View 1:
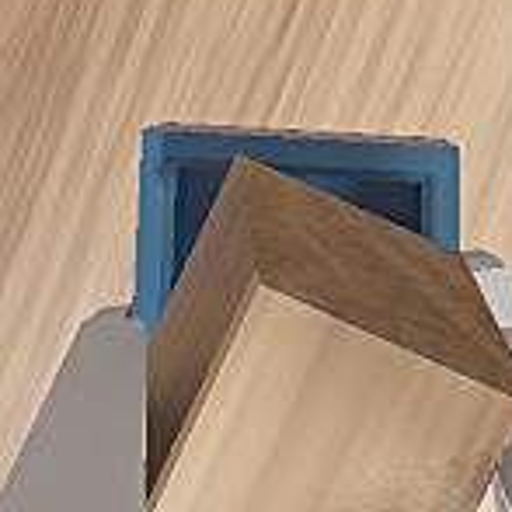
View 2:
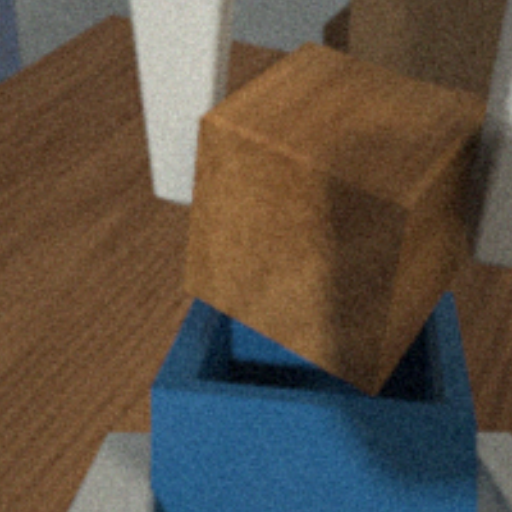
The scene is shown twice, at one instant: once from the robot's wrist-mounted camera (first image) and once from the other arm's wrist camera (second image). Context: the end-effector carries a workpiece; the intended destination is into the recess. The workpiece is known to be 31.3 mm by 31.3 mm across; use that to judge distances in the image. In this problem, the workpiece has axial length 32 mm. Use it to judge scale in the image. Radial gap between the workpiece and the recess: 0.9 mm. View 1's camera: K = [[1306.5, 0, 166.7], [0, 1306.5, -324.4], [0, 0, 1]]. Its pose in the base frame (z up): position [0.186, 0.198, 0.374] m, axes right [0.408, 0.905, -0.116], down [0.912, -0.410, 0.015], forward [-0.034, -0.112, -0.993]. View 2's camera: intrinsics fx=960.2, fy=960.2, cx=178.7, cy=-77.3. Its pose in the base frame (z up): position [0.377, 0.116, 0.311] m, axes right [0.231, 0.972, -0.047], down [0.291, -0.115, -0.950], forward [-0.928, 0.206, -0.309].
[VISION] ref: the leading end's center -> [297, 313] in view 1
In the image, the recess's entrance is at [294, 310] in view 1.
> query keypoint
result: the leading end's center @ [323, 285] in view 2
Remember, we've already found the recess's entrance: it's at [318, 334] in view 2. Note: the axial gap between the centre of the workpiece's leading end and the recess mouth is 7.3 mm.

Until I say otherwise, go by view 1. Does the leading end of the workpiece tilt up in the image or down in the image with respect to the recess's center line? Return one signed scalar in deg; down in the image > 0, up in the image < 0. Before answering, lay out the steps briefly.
Leading end at [297, 313]
30 mm back along its center line: [329, 463]
If it were straight, that would be at [289, 362]
The difference has a component of 104.1 px down in the image
At about 10.83 px/mm, that's 104.1 / 10.83 = 9.6 mm
Its tail end leans asin(9.6 / 30) = 19° that way, so its leading end points up in the image
=> -19

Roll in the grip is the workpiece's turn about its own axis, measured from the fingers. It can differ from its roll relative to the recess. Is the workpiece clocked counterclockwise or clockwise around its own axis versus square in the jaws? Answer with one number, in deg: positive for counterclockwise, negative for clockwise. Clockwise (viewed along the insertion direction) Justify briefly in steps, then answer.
Across its leading end, its midline runs from [191, 265] to [404, 360]
Square in the fingers, that would run from [180, 310] to [415, 315]
So it's rolled about 23° clockwise
=> -23

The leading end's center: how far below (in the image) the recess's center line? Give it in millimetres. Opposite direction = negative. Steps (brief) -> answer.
Leading end at [297, 313], recess at [294, 310]
Gap along the axis ≈ 7.3 mm
Pushed straight in, it lands at [299, 303]
Its miss has a component of 7.3 px up in the image
Scale that way ≈ 8.37 px/mm
Offset = 7.3 / 8.37 = 0.9 mm
=> -0.9

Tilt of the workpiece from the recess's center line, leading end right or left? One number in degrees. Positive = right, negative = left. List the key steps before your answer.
Leading end at [297, 313]
30 mm back along its center line: [329, 463]
If it were straight, that would be at [289, 362]
The difference has a component of 36.9 px right
At about 9.71 px/mm, that's 36.9 / 9.71 = 3.8 mm
Its tail end leans asin(3.8 / 30) = 7° that way, so its leading end points left
=> -7

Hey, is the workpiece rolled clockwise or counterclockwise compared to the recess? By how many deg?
Clockwise, 23 deg
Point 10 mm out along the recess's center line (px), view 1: [291, 324]
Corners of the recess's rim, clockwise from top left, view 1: [175, 168], [422, 183], [424, 465], [163, 441]
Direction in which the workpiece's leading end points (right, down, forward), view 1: [-0.01, -0.03, 1.00]
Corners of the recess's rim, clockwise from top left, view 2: [229, 285], [424, 301], [435, 399], [192, 374]
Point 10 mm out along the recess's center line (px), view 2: [318, 270]
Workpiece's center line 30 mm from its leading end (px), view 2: [348, 118]
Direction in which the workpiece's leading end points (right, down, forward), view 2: [-0.07, 0.94, 0.34]
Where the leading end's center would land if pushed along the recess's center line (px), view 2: [323, 332]
